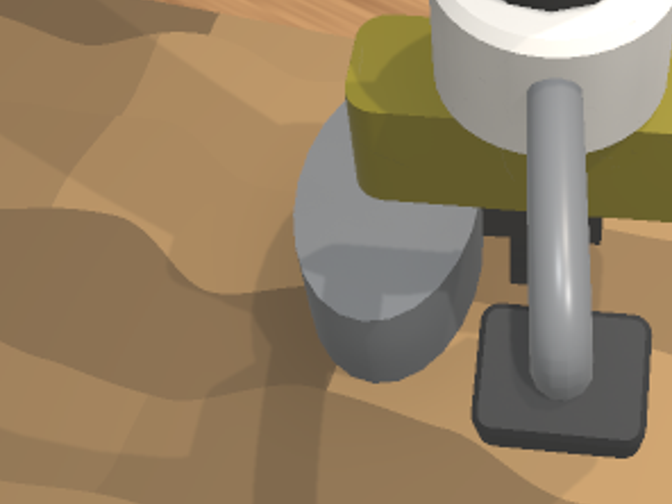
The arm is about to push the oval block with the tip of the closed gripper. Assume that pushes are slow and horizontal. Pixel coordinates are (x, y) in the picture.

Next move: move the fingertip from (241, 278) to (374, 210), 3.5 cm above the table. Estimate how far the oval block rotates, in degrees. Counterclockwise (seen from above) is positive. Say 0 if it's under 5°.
0

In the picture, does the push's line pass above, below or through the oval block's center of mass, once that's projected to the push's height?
Through it

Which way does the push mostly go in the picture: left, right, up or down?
right
